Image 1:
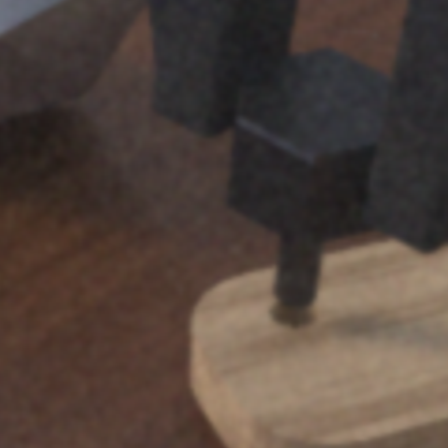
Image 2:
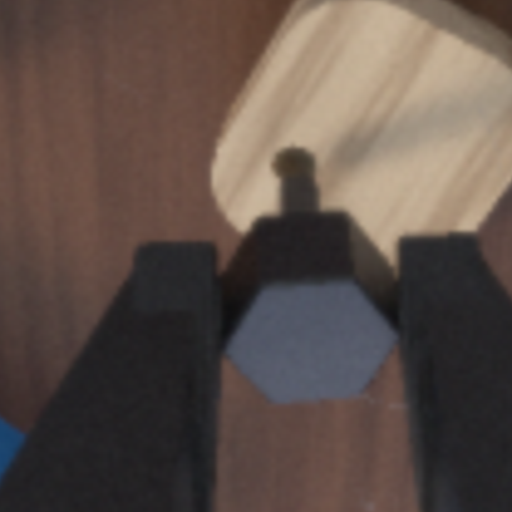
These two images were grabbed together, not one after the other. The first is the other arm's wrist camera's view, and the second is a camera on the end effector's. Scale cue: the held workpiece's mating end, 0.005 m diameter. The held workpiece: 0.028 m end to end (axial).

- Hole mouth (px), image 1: (294, 312)
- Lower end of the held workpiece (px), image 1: (294, 296)
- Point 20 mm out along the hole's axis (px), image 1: (300, 162)
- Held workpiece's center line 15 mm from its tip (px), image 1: (308, 195)
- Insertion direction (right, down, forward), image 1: [-0.09, 0.72, 0.69]
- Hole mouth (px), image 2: (294, 166)
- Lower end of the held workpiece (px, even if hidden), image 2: (298, 187)
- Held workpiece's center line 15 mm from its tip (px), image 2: (305, 266)
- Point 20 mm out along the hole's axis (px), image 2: (277, 260)
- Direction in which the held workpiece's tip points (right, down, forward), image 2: [-0.08, -0.58, 0.81]
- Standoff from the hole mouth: 0.0031 m
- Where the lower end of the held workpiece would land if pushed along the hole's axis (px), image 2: (300, 174)
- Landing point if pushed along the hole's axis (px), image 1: (293, 319)
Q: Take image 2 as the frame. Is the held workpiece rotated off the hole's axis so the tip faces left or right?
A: Left
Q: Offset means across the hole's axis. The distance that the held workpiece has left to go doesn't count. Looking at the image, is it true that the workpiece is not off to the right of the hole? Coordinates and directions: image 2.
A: No
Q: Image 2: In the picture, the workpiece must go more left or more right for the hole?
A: More left
